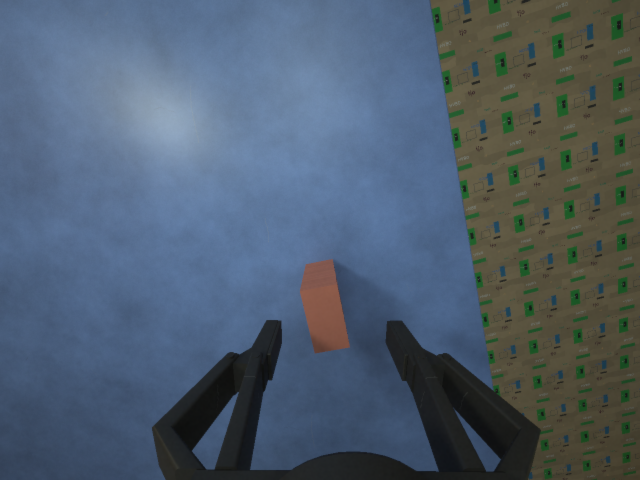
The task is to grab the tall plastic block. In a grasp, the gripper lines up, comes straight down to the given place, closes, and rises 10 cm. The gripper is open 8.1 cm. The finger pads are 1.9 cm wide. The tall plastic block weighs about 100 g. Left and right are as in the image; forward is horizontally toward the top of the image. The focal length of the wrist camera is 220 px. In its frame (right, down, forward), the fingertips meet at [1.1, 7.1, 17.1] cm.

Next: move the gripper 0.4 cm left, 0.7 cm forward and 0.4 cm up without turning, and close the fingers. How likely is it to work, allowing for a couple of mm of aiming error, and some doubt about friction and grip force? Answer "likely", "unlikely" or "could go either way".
unlikely

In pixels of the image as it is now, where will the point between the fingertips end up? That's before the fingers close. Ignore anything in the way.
[329, 326]

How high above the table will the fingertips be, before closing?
7.8 cm
